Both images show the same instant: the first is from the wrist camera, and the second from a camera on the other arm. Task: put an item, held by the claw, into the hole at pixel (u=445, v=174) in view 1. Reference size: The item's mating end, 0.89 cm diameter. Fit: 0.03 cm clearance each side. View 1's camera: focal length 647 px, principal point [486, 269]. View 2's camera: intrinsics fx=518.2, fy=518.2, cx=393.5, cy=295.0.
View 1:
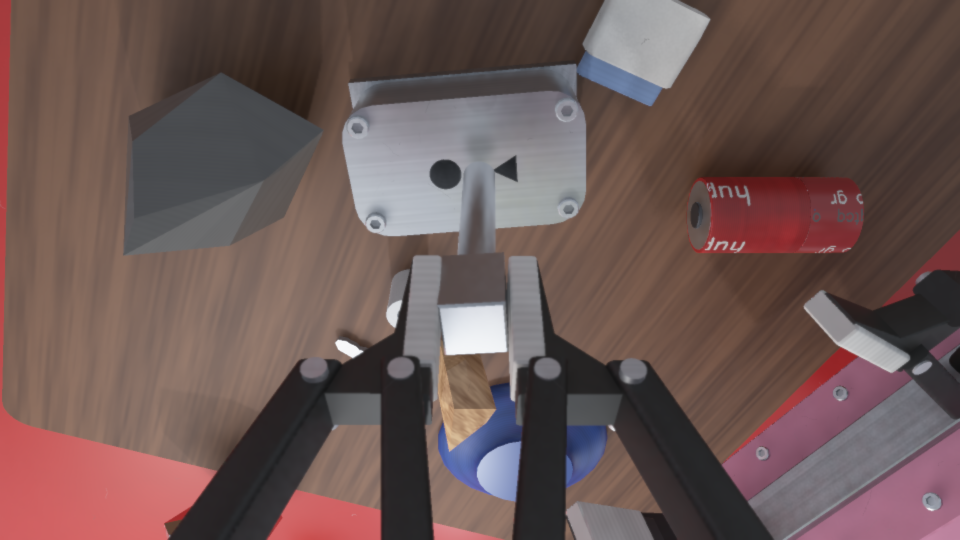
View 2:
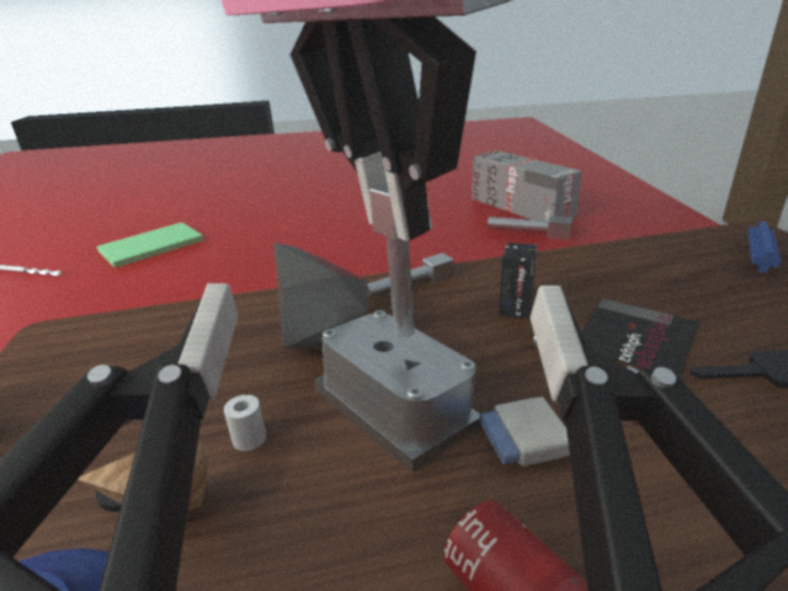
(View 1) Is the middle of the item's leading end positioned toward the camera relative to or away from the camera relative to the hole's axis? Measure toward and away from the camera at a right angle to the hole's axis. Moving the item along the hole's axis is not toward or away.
toward
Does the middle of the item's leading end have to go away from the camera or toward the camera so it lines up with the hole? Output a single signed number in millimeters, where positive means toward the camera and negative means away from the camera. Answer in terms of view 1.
-4.7
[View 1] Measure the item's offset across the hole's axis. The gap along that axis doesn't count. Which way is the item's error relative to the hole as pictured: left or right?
Right
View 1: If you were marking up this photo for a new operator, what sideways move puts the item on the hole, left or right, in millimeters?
Left, 9.7 mm
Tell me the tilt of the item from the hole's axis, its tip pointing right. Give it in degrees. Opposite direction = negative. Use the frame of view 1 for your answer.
1
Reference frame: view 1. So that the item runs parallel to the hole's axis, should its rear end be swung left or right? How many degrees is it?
right, 1°
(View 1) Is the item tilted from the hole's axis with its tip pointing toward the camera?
yes
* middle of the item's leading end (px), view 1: [479, 175]
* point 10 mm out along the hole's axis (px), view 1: [444, 187]
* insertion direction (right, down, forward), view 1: [-0.01, -0.51, 0.86]
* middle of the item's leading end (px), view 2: [404, 332]
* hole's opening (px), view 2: [383, 346]
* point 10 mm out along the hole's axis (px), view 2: [383, 327]
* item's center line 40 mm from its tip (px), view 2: [398, 247]
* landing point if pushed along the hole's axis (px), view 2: [403, 353]
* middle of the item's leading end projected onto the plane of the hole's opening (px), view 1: [479, 161]
